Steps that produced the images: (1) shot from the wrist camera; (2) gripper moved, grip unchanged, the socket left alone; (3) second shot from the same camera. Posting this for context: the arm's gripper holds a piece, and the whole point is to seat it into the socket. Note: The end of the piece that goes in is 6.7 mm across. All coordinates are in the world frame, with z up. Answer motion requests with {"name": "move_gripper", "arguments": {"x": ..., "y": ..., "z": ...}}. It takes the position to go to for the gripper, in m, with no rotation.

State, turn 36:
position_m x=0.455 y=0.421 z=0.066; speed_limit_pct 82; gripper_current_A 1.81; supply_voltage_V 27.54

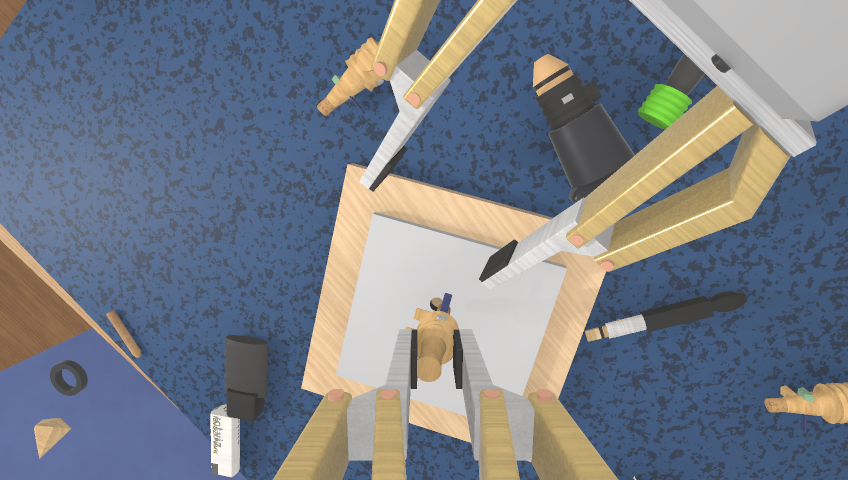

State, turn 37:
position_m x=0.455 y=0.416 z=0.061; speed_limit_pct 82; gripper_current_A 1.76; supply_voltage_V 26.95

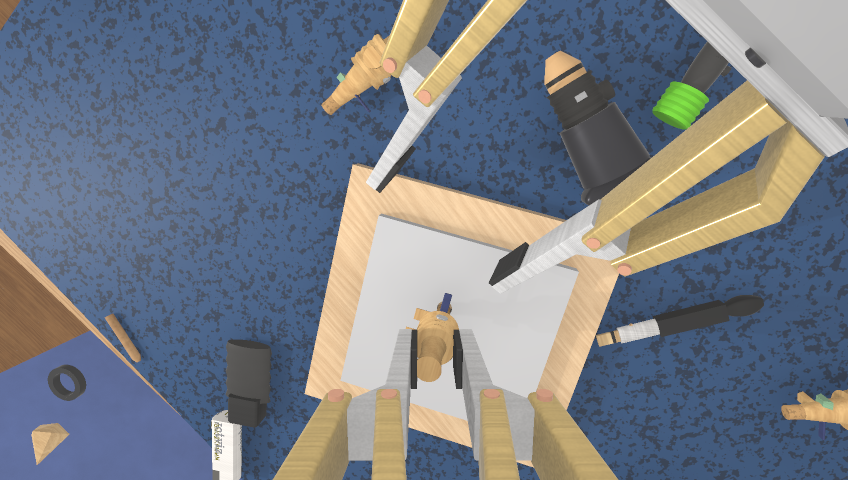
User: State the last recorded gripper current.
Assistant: 1.76 A

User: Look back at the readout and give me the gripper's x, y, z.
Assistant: x=0.455 y=0.416 z=0.061

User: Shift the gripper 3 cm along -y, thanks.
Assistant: {"name": "move_gripper", "arguments": {"x": 0.455, "y": 0.386, "z": 0.061}}
